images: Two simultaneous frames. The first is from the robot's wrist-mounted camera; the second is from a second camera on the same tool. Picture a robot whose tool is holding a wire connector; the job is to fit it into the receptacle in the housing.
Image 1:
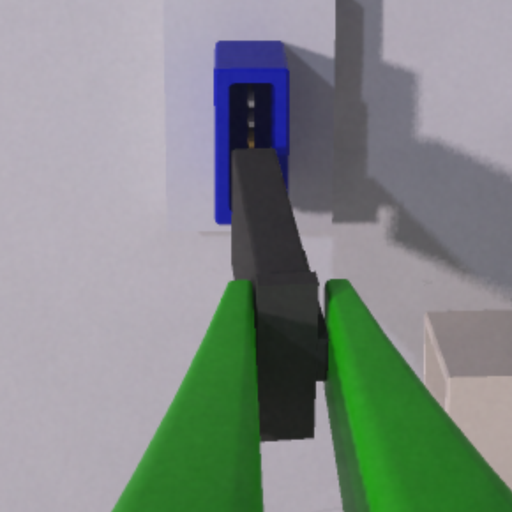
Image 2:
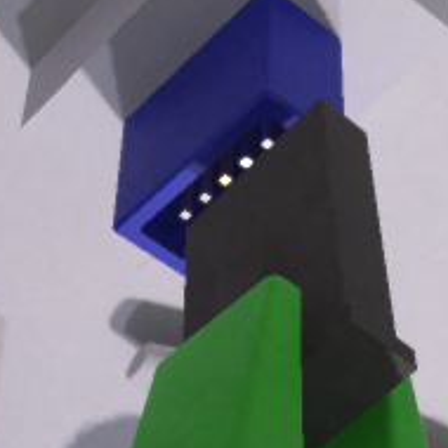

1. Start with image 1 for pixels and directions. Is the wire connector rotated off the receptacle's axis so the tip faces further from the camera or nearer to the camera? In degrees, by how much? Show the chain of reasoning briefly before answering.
Tip at (253, 208)
20 mm back along its center line: (274, 304)
If it were straight, that would be at (257, 280)
The difference has a component of 25.6 px further from the camera
At about 9.33 px/mm, that's 25.6 / 9.33 = 2.7 mm
Its rear end leans asin(2.7 / 20) = 8° that way, so its tip points nearer to the camera
Final answer: 8° nearer

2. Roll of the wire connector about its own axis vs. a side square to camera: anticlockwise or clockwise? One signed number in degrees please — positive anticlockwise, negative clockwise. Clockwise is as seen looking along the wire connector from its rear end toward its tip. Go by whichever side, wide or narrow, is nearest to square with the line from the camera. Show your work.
Across its tip, its midline runs from (231, 209) to (274, 207)
Square to the camera, that would run from (231, 212) to (274, 203)
So it's rolled about 11° clockwise
Final answer: -11

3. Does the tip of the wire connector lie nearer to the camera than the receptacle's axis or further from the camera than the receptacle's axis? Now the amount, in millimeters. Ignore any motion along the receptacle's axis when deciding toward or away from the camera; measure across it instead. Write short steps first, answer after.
Image 1: tip at (253, 208), receptacle at (251, 148)
Image 2: tip at (273, 182), receptacle at (225, 192)
Let g be the gap along the axis, d the offset away from image 1's camera, and s the offset to the right in image 1
s ≈ -0.3 mm
In image 1 it looks 6.8 mm out along the axis: 0.31 g + 0.95 d = 6.8
In image 2 it looks -0.8 mm out along the axis: 0.64 g - 0.61 d - 0.46 s = -0.8
Solving: g = 4.1 mm, d = 5.8 mm
Final answer: 5.8 mm further

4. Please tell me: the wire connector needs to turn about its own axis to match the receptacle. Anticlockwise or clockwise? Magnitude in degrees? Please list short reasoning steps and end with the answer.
Across its tip, its midline runs from (231, 209) to (274, 207)
Matched to the receptacle, that would run from (231, 209) to (274, 207)
So it's rolled about 0°
Final answer: 0°

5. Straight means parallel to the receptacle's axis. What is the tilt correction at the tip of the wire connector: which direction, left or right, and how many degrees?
Right, 4°
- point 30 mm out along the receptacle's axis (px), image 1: (258, 249)
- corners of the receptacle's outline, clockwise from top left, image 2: (137, 230), (267, 114), (318, 151), (186, 262)
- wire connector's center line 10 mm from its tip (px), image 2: (277, 253)
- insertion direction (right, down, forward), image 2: [0.11, -0.73, 0.67]
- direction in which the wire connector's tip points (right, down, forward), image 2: [0.10, -0.62, 0.78]
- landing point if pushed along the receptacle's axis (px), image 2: (274, 149)
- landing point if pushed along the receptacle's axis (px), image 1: (252, 195)
